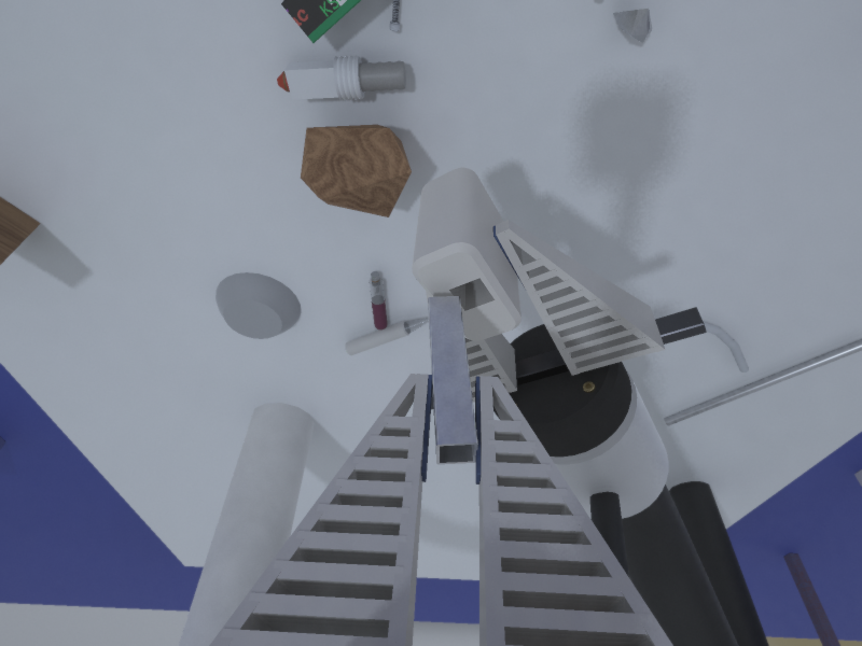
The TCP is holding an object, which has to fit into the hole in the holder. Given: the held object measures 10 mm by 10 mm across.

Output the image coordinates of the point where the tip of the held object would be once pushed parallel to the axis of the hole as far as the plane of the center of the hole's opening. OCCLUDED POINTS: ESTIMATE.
[444, 298]
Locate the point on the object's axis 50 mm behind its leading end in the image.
[456, 451]
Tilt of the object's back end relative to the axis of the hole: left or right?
Right
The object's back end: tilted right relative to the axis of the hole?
Yes
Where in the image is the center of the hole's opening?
[472, 295]
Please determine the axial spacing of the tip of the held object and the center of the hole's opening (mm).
4 mm
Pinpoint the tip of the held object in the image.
[444, 307]
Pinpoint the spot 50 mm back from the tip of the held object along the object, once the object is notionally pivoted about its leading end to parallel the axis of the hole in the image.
[436, 452]
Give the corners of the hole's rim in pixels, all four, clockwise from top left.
[449, 289], [479, 277], [494, 300], [465, 311]
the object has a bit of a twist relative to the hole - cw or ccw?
cw
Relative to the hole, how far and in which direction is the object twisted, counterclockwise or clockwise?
It's twisted 30° clockwise.
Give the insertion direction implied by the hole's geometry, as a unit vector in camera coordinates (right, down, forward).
[0.05, -0.73, 0.68]
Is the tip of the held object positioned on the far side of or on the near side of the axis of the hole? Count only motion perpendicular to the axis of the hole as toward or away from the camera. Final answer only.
Far side
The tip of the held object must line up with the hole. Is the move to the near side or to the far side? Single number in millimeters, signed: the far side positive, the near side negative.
-2
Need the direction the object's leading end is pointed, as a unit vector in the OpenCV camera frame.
[-0.05, -0.72, 0.69]
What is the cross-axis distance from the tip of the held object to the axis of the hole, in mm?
9 mm
